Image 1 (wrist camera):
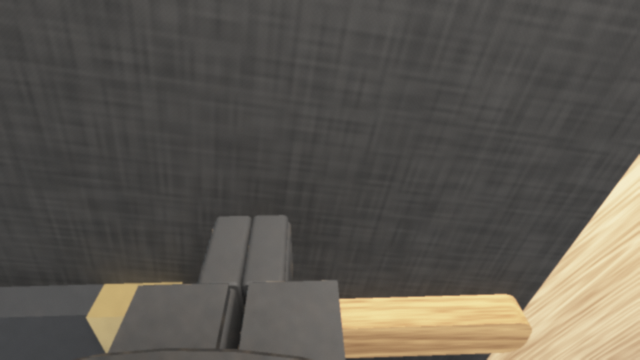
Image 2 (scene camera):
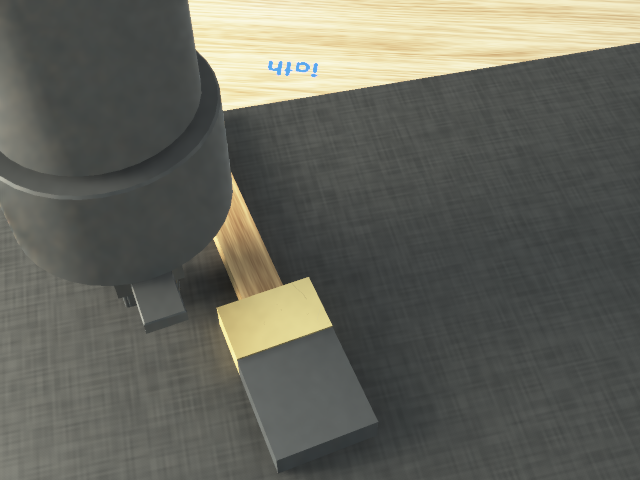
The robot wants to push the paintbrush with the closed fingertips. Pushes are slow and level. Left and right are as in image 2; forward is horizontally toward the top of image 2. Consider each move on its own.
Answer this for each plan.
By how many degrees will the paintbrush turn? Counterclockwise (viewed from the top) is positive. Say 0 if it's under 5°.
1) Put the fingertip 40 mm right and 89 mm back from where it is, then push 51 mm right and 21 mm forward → 23
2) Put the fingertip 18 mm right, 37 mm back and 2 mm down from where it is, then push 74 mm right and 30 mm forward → 35
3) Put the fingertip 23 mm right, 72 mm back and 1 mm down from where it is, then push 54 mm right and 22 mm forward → 21
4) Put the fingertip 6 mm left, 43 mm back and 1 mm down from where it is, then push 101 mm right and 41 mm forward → 38
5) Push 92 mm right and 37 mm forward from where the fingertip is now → -47
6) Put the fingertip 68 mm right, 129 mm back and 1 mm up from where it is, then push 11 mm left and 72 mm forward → 0
